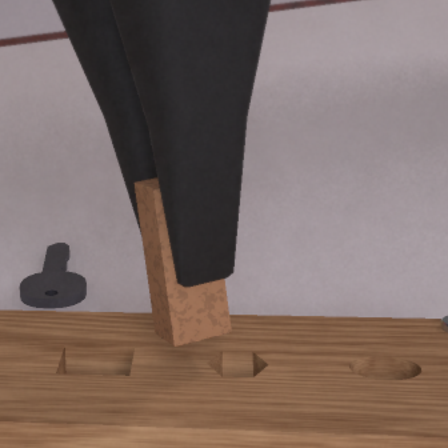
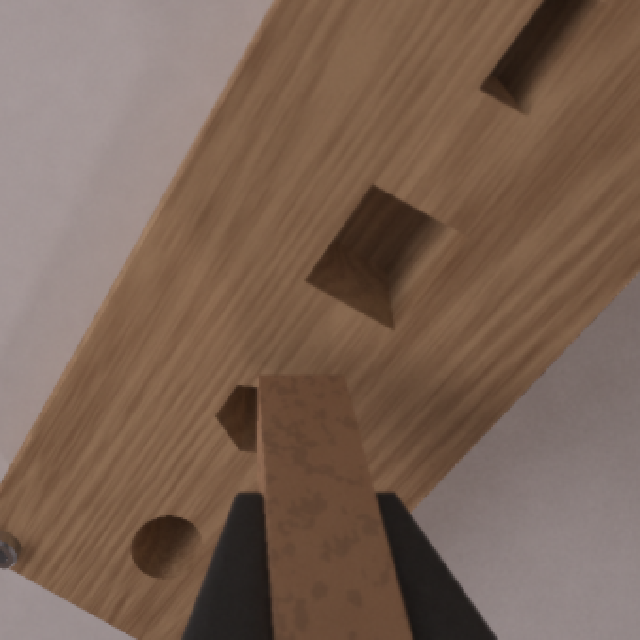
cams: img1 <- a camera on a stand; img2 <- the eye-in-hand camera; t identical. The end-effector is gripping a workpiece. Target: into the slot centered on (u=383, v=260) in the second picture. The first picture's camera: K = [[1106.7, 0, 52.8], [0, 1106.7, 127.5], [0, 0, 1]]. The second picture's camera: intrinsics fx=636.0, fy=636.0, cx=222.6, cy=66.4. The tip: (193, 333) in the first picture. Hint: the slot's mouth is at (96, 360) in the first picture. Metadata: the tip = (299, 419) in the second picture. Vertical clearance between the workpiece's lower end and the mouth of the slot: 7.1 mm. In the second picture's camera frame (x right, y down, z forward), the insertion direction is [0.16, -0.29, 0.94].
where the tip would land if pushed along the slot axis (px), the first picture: (193, 360)
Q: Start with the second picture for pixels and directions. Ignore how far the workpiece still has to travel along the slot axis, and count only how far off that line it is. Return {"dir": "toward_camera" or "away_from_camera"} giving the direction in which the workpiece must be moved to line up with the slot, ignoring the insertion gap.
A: {"dir": "toward_camera"}
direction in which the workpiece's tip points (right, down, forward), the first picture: [0.15, 0.98, 0.14]
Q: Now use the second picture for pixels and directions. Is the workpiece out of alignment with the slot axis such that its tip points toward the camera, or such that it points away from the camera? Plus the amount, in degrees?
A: away, 2°
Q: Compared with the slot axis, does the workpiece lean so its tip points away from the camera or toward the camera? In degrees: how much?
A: away, 2°
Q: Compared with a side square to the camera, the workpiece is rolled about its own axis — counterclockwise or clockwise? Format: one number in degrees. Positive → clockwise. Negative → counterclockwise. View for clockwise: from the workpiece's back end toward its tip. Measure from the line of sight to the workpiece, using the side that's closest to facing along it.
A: 9
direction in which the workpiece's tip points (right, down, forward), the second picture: [0.00, -0.26, 0.97]
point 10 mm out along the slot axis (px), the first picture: (94, 321)
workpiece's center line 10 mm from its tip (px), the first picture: (187, 292)
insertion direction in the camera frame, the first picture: [0.06, 0.96, 0.28]
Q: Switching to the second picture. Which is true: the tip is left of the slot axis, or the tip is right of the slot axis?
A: left
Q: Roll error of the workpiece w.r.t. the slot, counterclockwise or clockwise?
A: counterclockwise
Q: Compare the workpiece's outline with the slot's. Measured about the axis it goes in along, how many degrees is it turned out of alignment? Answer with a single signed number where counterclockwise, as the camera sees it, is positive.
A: +28 degrees
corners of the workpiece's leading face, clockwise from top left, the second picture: (257, 373), (344, 373), (339, 463), (256, 463)
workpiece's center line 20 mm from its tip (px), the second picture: (322, 575)
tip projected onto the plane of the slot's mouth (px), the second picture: (301, 378)
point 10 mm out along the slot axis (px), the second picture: (390, 310)
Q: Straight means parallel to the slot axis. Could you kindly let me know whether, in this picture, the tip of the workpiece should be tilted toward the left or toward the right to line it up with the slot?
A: The tip should be tilted toward the right.
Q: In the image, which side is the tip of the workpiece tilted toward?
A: Left
